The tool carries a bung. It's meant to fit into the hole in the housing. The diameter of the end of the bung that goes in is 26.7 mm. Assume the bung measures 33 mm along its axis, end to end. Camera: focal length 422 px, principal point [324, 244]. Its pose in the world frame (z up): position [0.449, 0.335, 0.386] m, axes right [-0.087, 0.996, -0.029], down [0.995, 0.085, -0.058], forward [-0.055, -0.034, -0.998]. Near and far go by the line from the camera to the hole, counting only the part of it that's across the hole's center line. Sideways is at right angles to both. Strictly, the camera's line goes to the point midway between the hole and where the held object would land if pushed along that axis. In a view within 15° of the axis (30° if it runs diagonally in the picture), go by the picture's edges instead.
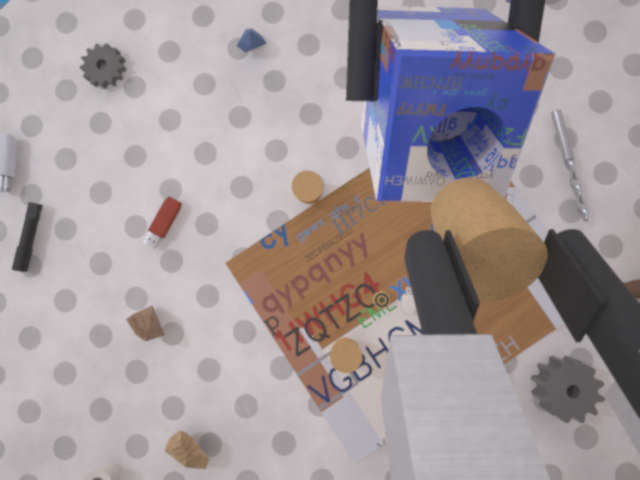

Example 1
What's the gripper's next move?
Shift the bung 10.5 mm right and 12.3 mm towards the camera. Then guide it straight in.
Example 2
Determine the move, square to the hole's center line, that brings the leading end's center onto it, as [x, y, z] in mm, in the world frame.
[-12.0, 1.0, 10.8]
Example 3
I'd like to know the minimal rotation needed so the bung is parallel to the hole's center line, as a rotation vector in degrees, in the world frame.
[1, 1, -1]
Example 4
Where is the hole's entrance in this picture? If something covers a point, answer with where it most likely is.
[466, 145]
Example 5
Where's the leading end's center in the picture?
[462, 206]
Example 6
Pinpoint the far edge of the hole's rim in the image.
[480, 173]
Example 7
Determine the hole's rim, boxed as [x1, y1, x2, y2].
[426, 107, 506, 179]
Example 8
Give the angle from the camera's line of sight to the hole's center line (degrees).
32°
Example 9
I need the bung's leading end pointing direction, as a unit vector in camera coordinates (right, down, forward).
[-0.04, -0.61, 0.79]
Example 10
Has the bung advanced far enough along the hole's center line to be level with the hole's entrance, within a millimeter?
No
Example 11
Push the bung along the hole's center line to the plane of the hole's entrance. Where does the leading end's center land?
[452, 184]
